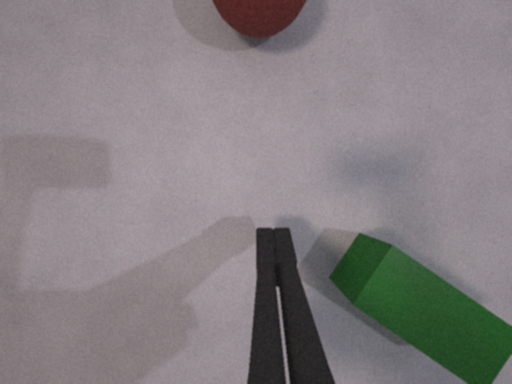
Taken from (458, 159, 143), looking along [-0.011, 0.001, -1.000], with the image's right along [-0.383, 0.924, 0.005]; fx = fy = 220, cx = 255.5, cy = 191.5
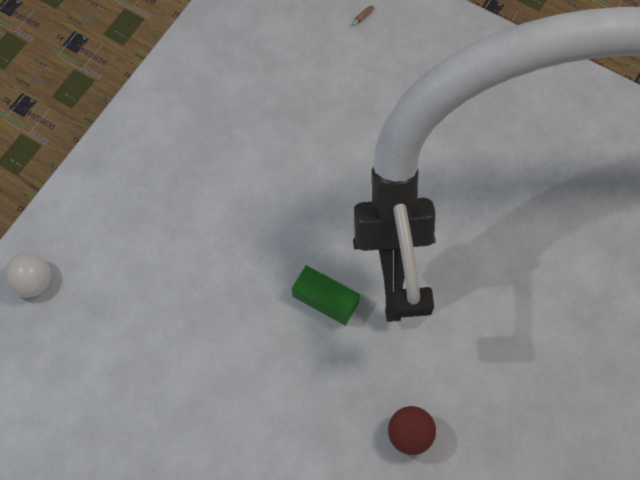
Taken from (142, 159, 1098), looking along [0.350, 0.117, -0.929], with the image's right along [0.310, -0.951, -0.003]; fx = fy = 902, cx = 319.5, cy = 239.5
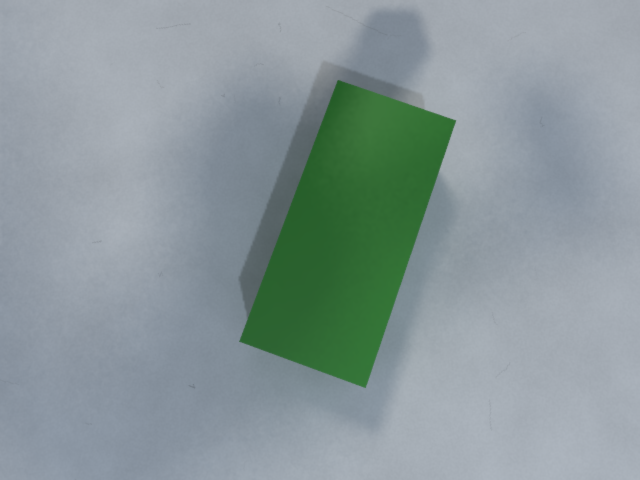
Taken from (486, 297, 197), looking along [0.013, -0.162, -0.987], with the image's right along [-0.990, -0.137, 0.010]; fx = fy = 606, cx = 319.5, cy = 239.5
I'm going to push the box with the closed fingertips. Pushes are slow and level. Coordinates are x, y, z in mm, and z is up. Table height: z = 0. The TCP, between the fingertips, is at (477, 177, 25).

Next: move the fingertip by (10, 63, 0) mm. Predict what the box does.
It slides, and turns counterclockwise by about 15° (seen from above).

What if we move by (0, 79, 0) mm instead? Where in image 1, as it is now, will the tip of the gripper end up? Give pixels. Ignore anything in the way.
(410, 296)

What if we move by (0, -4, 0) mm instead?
(266, 237)
